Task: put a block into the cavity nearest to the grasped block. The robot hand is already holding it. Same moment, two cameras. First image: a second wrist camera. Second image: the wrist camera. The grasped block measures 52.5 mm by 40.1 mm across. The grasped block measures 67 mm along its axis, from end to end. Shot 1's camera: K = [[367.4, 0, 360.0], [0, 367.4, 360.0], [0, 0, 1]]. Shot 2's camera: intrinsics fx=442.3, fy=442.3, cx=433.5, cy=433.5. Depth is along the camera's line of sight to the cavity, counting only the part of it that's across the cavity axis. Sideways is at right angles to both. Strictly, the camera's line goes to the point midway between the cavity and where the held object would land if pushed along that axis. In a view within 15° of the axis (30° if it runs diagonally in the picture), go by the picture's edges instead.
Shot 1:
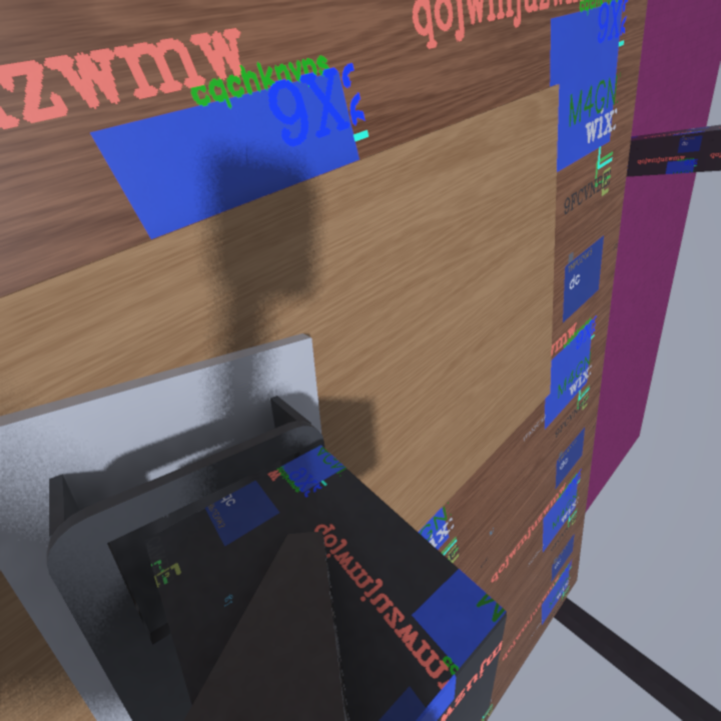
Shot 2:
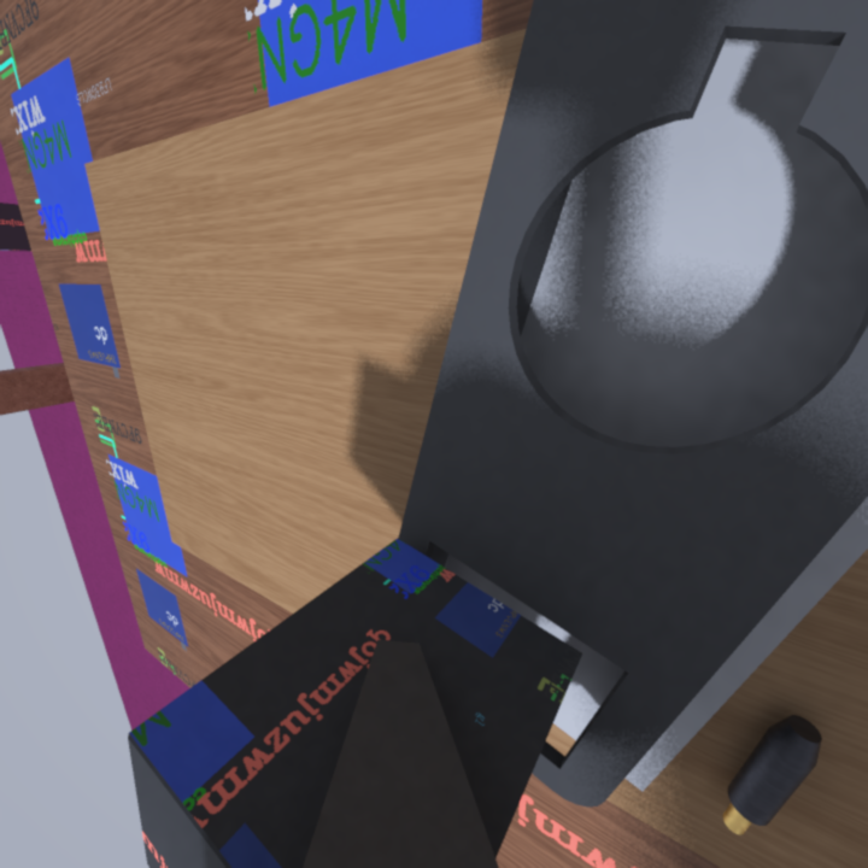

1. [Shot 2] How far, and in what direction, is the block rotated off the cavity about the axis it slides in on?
3 degrees counterclockwise
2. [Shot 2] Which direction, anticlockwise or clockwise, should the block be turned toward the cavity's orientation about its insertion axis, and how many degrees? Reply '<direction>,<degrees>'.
clockwise,3
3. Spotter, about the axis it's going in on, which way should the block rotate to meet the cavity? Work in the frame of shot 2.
Clockwise
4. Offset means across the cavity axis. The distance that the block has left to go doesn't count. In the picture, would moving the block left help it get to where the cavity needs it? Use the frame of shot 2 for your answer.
No
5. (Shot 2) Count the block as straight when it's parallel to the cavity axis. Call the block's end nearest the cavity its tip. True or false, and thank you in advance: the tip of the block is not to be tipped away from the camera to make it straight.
True
